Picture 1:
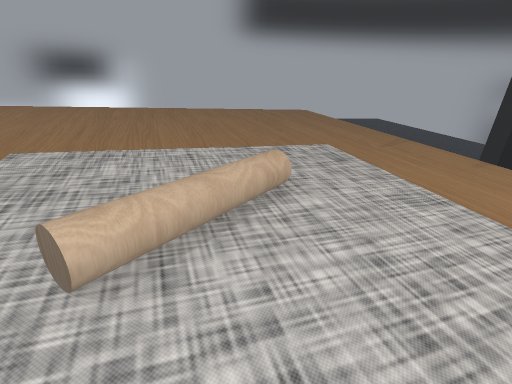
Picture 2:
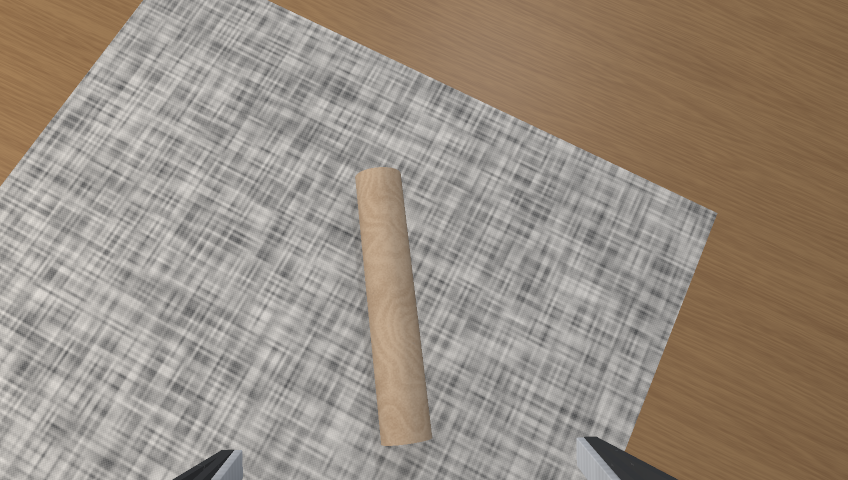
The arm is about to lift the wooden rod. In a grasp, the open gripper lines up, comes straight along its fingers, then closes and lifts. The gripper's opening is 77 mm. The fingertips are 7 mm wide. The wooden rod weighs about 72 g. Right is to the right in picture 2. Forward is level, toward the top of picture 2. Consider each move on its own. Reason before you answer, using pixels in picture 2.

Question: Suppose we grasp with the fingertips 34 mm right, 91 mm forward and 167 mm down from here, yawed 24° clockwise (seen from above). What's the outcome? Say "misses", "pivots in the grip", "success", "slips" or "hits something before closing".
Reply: Open fingertips: [408, 222] and [533, 271]
Their height above the table: 51 mm
Way in: clear.
Between the pads: nothing. They close 77 mm to the side of it.
Answer: misses

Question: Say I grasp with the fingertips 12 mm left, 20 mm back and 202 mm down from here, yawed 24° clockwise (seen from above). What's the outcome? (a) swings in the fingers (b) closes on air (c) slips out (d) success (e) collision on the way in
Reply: Open fingertips: [329, 419] and [450, 471]
Their height above the table: 16 mm
Way in: clear.
The fingers overlap it by 9 mm from their tips.
They meet a corner or a slope.
That's too steep for friction to hold.
Answer: c

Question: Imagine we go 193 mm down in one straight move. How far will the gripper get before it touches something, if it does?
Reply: Path of the gripper's tip: [411, 457] to [410, 409]
Height above the table: 218 mm to 25 mm
Nothing is in the way.
Answer: All the way

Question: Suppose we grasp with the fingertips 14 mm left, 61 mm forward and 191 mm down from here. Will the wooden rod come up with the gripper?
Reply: Open fingertips: [323, 305] and [451, 301]
Their height above the table: 27 mm
Way in: clear.
The fingers overlap it by 4 mm from their tips.
They meet a corner or a slope.
That's too steep for friction to hold.
Answer: No

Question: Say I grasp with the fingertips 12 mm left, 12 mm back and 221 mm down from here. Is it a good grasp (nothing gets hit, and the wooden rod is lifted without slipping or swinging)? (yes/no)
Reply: Open fingertips: [328, 430] and [452, 425]
Their height above the table: -3 mm
Way in: a finger hits the table at [458, 432].
Answer: no
